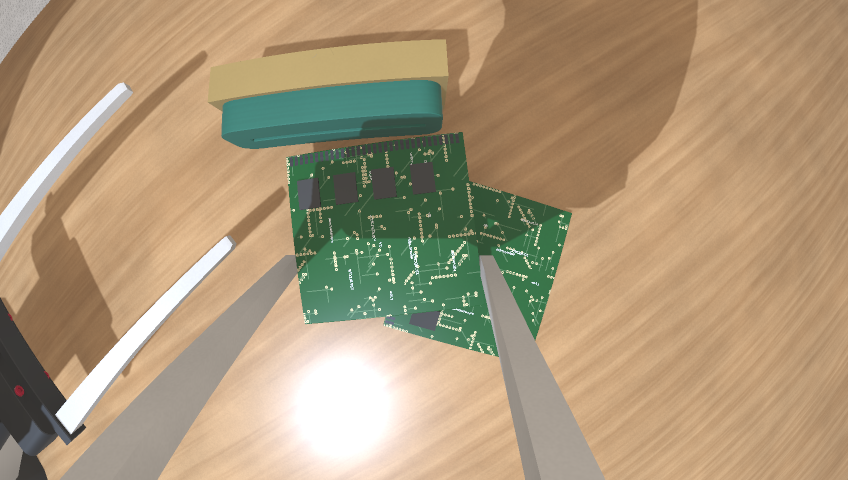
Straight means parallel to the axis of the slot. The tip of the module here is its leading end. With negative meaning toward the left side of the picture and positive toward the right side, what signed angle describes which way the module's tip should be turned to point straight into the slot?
+4°
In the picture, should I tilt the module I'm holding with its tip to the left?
No
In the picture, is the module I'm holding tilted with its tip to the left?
Yes
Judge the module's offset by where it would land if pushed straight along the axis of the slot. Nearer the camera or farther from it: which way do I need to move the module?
Farther from it.
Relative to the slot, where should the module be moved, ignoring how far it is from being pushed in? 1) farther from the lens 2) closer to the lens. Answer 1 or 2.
1
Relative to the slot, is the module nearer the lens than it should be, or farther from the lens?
Nearer
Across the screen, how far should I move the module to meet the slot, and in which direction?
14 mm to the left
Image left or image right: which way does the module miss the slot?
Image right
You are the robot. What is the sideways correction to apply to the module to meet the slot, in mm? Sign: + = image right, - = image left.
-14 mm
